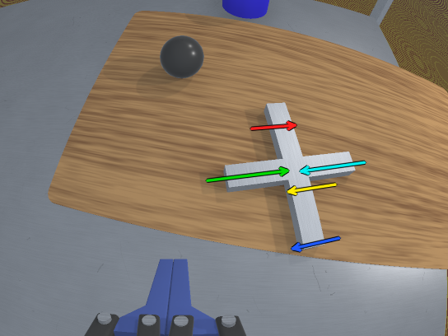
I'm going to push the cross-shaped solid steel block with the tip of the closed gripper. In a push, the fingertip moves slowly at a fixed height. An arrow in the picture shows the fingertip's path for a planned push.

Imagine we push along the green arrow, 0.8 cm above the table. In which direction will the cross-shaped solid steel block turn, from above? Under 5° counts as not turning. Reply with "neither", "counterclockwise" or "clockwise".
neither
